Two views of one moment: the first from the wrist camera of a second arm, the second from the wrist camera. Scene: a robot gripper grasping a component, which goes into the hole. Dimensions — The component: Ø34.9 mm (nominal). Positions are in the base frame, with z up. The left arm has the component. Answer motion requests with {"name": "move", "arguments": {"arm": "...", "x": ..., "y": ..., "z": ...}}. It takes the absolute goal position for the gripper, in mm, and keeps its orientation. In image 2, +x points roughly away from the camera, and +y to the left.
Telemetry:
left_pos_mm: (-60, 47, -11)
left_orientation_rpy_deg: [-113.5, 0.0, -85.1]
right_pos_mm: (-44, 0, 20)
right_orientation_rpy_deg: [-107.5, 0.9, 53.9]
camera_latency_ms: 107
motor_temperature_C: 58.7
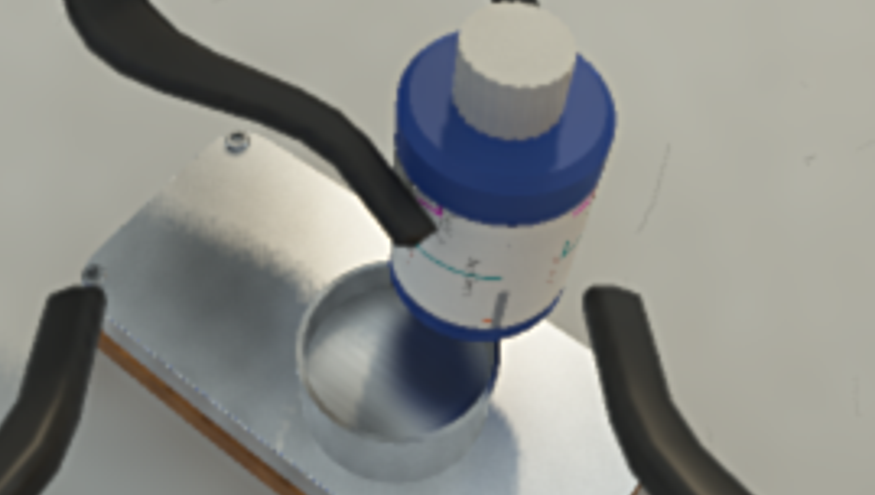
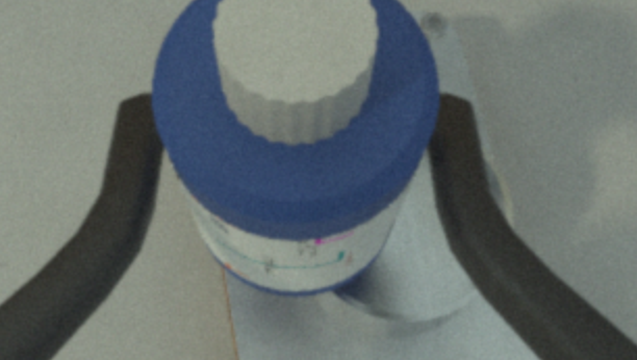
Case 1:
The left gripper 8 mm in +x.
{"name": "move", "arguments": {"arm": "left", "x": -52, "y": 47, "z": -11}}
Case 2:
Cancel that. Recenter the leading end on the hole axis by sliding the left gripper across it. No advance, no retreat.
{"name": "move", "arguments": {"arm": "left", "x": -58, "y": 27, "z": -11}}
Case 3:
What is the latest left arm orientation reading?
[-113.5, 0.0, -85.1]
